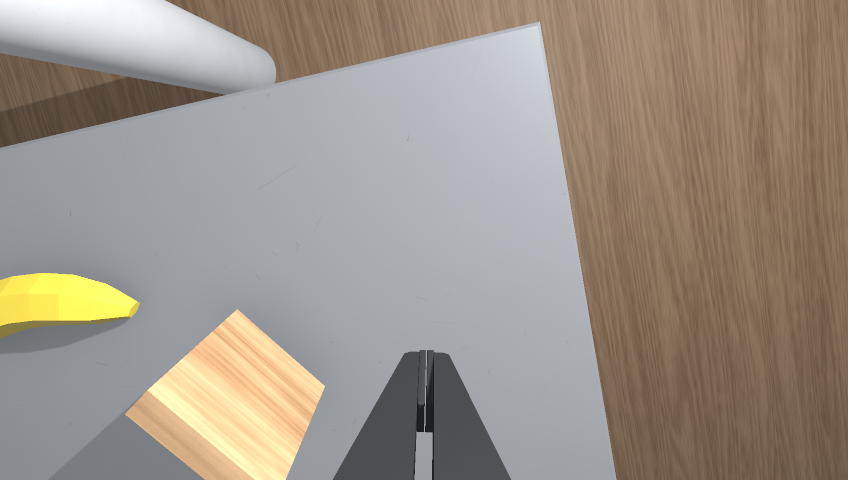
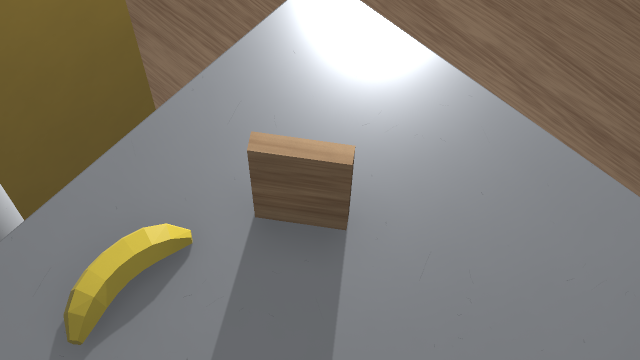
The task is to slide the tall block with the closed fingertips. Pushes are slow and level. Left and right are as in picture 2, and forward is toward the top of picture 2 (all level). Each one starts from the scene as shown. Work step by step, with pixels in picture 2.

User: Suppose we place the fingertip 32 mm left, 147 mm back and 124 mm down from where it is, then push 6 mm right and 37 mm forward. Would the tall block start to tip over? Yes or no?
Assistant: Center of mass: (301, 183)
Path: (295, 208) to (304, 160)
The push is 64 mm up, and the edge of the base is 7 mm past the center of mass.
Tipping takes table friction over about 0.1, and most tables have more.
Answer: Yes

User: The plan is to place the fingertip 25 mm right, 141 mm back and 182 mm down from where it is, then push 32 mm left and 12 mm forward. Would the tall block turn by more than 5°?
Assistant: Center of mass: (301, 183)
Path: (373, 236) to (329, 221)
The line of the push goes through the center of mass.
That leaves almost no lever to turn it.
Answer: No.
